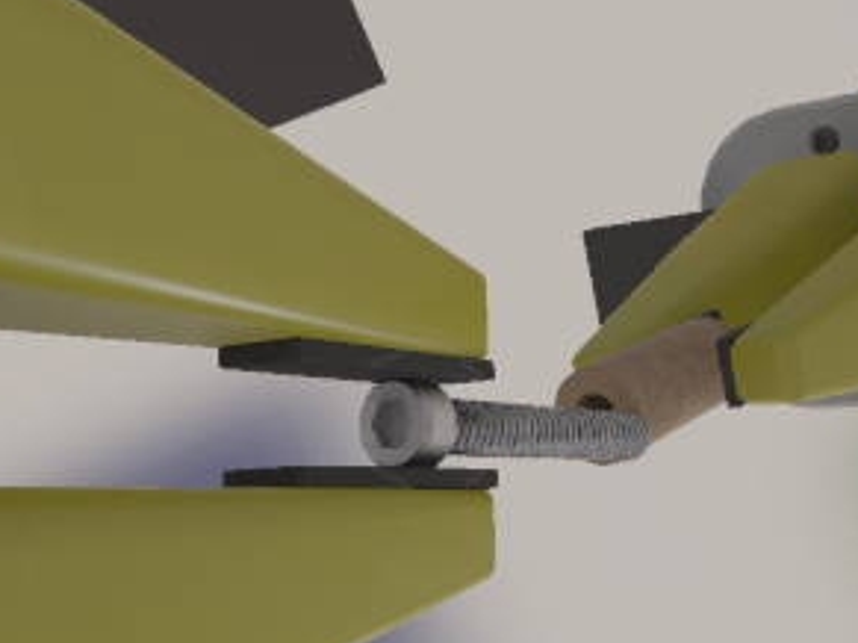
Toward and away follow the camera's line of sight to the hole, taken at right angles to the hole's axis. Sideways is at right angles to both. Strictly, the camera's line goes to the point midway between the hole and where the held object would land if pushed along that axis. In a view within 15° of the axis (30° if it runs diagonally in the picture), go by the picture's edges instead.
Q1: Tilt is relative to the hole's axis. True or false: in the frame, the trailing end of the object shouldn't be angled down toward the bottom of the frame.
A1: False
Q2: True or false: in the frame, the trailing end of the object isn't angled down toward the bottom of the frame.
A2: True
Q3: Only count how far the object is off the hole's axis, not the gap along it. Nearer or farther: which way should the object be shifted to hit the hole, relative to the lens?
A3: Farther
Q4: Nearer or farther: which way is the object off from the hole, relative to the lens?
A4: Nearer
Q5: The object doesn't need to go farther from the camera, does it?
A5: Yes, it does.
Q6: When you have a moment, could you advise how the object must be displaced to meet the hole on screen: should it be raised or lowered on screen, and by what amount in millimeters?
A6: Raised, 3.5 mm
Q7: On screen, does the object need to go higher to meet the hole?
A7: Yes
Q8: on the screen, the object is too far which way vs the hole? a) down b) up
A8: a
